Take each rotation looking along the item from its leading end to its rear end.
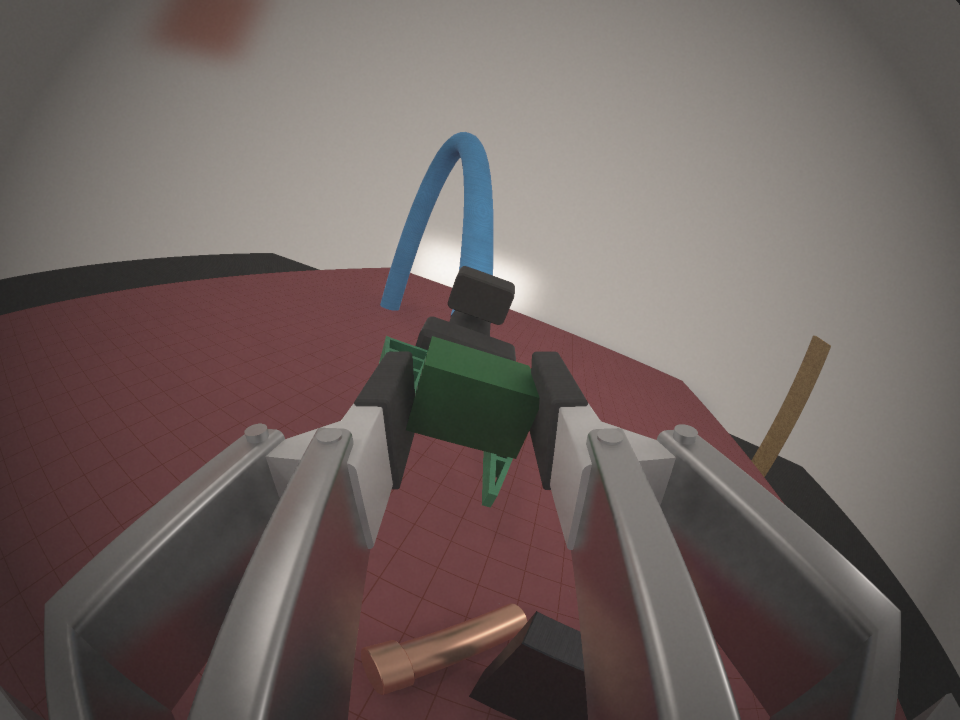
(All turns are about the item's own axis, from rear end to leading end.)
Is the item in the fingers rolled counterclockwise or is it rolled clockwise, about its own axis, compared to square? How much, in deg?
Counterclockwise, 18°
